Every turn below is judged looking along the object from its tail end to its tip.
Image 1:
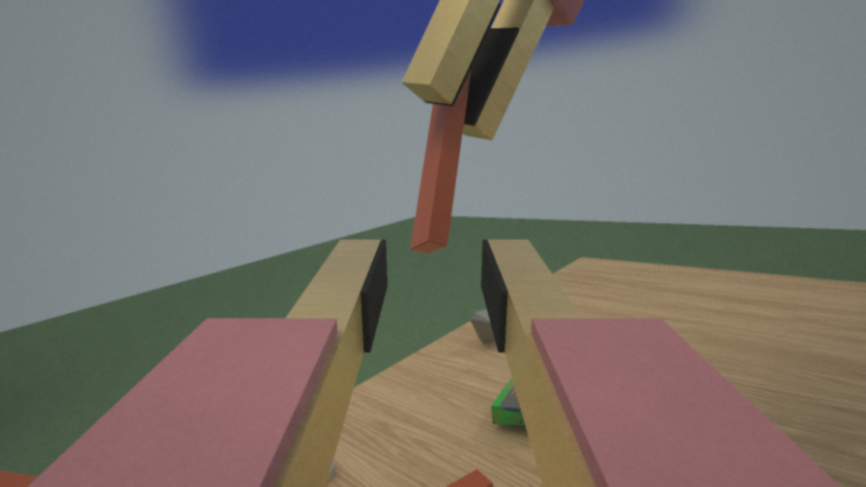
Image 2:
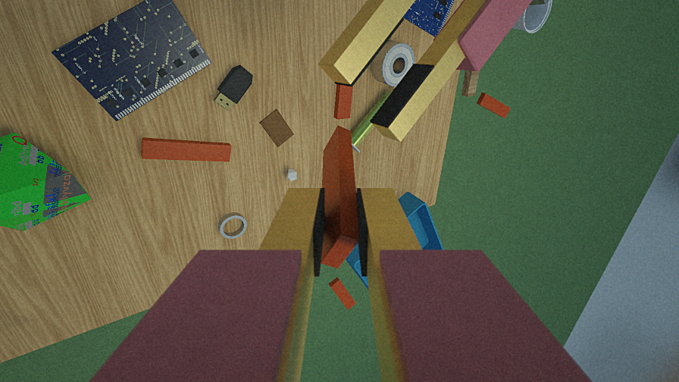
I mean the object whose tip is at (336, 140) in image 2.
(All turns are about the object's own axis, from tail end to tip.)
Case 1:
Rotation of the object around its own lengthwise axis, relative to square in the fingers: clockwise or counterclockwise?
Clockwise
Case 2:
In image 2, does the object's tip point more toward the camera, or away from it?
Away
